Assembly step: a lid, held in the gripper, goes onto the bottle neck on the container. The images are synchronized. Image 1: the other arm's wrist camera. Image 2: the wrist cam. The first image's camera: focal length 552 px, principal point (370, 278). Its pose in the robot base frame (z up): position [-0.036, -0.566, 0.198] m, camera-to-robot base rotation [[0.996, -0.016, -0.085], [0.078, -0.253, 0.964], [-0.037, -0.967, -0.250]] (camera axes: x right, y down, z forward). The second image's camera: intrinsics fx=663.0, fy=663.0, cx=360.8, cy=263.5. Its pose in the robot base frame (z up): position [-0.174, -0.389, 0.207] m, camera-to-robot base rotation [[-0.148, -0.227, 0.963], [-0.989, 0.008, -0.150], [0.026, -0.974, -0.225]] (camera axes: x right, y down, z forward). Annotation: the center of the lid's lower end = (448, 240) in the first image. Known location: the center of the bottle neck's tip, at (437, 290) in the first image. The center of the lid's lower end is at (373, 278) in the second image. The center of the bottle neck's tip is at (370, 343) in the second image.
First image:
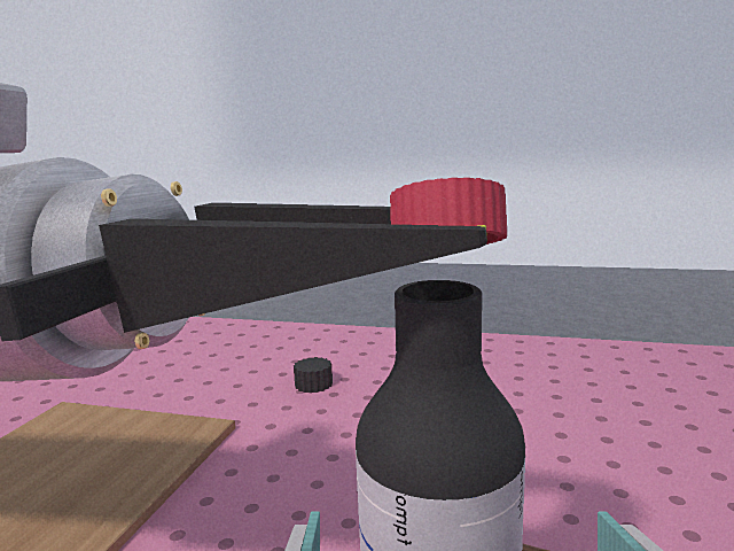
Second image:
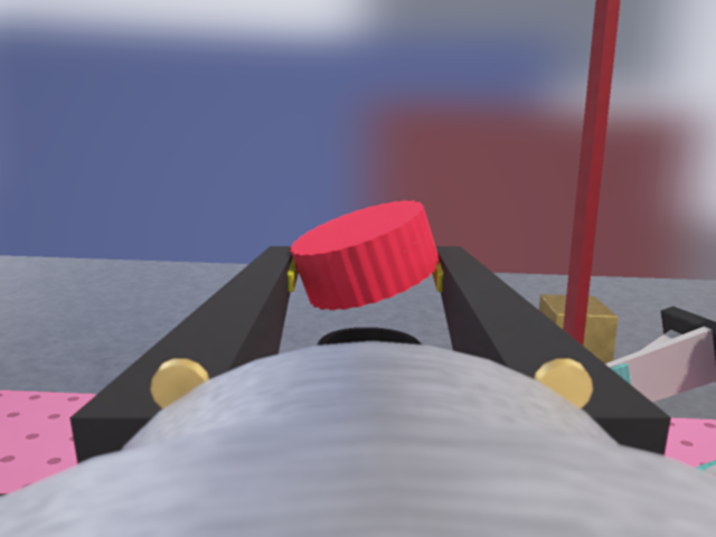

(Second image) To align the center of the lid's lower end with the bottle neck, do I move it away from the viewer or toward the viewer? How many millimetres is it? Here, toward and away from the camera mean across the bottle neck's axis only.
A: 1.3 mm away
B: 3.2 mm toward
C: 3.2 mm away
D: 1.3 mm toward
B
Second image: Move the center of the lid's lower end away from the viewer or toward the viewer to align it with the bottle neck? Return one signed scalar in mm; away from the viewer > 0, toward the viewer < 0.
-3.2
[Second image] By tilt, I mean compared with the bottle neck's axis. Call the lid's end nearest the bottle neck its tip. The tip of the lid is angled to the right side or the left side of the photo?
It is angled to the right side.
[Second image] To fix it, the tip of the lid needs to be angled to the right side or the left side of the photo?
It needs to be angled to the left side.
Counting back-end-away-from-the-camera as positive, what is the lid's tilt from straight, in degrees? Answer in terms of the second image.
-5 degrees
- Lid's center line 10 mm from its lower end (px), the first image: (447, 204)
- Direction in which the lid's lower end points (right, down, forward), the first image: [0.03, 0.99, -0.10]
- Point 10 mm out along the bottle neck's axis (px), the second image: (371, 301)
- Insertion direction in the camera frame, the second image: [-0.03, 0.97, 0.23]
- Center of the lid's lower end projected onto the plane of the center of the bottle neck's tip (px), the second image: (371, 338)
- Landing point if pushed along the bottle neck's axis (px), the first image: (448, 291)
